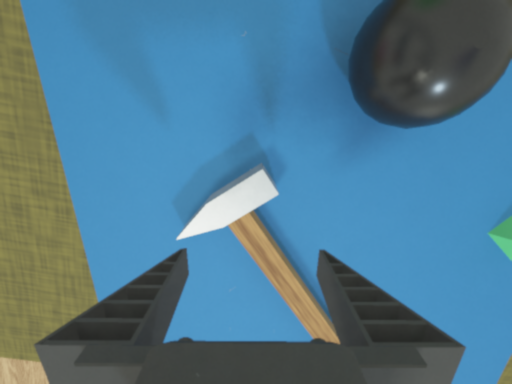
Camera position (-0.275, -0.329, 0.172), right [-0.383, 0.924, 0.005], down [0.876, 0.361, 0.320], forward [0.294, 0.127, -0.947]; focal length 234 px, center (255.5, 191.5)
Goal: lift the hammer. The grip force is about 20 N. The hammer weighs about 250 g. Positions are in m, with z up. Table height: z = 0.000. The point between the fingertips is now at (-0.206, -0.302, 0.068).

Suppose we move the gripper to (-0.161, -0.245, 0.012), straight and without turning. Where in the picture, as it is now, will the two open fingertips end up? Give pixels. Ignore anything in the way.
(255, 286) and (336, 287)

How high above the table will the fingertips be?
0.012 m

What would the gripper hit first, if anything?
Nothing
